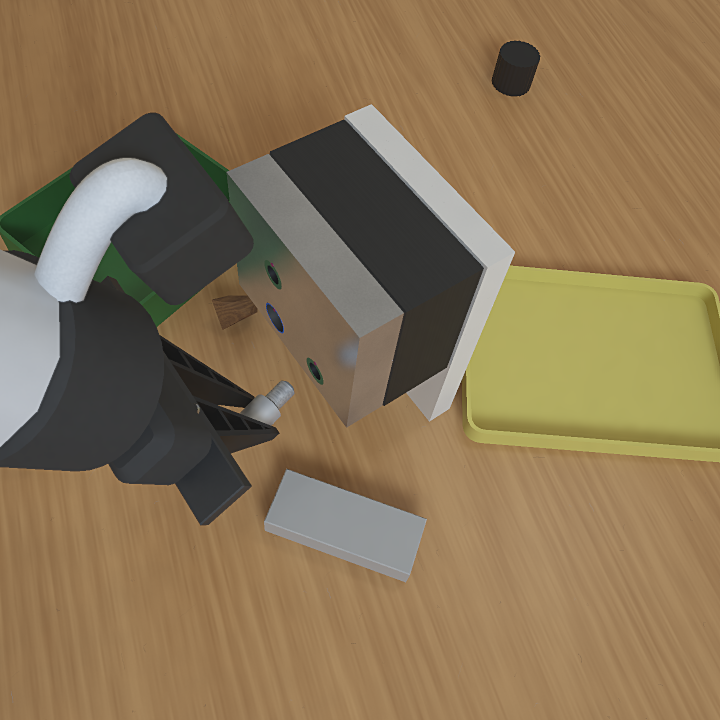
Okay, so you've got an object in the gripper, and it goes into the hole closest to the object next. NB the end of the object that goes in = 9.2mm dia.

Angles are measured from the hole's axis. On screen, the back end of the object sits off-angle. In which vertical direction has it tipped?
Down
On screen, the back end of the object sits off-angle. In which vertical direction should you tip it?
Up
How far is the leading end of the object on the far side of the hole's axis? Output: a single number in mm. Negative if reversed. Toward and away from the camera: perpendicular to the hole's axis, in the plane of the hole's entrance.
0.2
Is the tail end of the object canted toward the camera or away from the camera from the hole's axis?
toward
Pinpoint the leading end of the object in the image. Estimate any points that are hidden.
x=289, y=385
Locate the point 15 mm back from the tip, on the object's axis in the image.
x=267, y=407
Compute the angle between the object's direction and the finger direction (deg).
61°
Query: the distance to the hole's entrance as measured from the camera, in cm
35.2 cm
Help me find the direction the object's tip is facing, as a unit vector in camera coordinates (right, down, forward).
[0.63, -0.66, 0.41]
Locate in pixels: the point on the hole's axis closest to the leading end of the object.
x=289, y=385
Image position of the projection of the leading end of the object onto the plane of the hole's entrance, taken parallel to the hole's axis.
x=314, y=371
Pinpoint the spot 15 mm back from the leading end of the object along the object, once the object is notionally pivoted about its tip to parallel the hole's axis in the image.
x=262, y=401
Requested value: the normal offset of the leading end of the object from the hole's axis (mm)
0.2 mm
